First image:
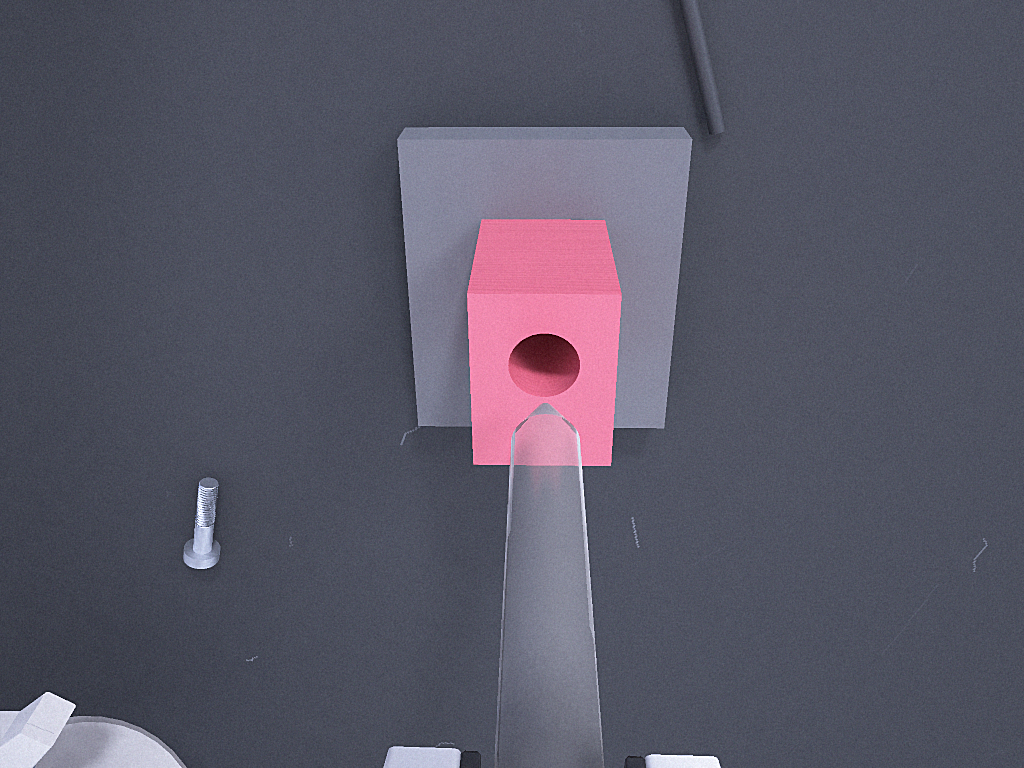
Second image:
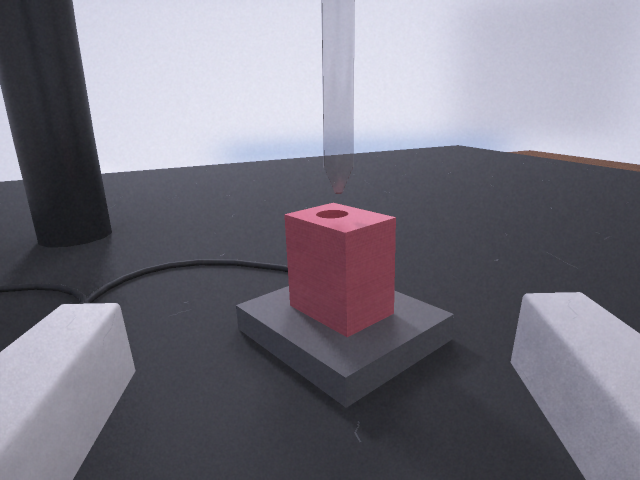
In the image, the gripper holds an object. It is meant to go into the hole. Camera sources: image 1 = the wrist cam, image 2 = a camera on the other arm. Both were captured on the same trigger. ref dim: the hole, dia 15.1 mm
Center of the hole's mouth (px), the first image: [544, 365]
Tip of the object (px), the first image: [545, 409]
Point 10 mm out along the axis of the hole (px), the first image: [544, 389]
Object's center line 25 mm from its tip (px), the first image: [546, 486]
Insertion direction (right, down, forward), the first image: [0.03, -0.49, 0.87]
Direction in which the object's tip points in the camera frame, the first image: [0.03, -0.51, 0.86]
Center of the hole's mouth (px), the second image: [332, 214]
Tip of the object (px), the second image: [338, 193]
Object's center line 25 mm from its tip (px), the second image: [338, 136]
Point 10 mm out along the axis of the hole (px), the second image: [331, 192]
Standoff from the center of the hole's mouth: 10.5 mm
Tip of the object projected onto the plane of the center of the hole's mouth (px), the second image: [339, 215]
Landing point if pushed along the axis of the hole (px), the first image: [544, 384]
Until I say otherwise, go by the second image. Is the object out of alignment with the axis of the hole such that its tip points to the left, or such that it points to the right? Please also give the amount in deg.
Left, 1°
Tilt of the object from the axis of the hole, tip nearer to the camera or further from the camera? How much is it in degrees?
Further, 1°
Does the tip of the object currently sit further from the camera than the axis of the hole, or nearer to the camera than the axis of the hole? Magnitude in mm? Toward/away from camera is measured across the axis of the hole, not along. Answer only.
Nearer, 3.2 mm
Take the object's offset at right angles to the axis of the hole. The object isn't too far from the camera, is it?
No, it isn't.
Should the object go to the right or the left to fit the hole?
It should go to the left.
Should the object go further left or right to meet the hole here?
left
